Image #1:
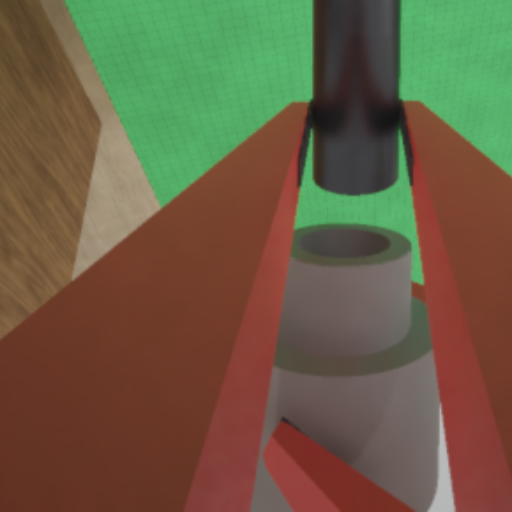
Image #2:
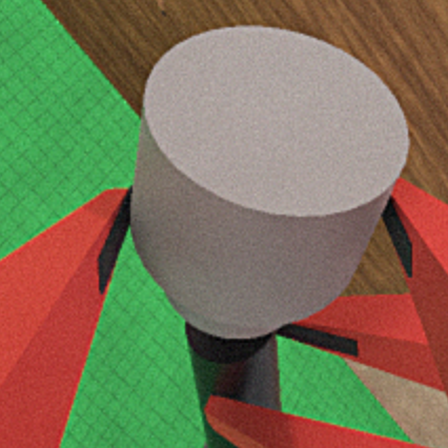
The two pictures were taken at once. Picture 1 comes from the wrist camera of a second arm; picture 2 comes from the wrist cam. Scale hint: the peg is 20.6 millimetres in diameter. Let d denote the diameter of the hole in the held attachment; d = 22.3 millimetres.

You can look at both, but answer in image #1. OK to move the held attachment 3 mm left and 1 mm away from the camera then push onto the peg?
Not yet. That move goes the wrong way. Swing the held attachment's tail end 2° right and 14° away from the camera, pivoting on its leading end. Shift the held attachment 3 mm right and 1 mm away from the camera. Then guide it straight on.
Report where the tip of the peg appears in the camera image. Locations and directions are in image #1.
(355,174)
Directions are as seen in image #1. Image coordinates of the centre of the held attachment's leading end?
(344,241)
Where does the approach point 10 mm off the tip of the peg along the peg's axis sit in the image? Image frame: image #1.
(355,214)
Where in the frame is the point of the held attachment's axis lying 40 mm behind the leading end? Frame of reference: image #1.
(335,428)
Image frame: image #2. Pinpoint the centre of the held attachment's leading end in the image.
(234,267)
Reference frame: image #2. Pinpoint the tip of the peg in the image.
(230,320)
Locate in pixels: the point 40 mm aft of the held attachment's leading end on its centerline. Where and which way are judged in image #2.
(271,137)
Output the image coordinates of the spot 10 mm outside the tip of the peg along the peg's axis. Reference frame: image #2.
(226,292)
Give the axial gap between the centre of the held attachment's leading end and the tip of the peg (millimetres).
16 mm
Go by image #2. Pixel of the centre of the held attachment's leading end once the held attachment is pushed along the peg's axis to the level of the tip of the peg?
(239,312)
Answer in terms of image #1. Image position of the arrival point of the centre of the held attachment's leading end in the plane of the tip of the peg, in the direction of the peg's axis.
(345,177)
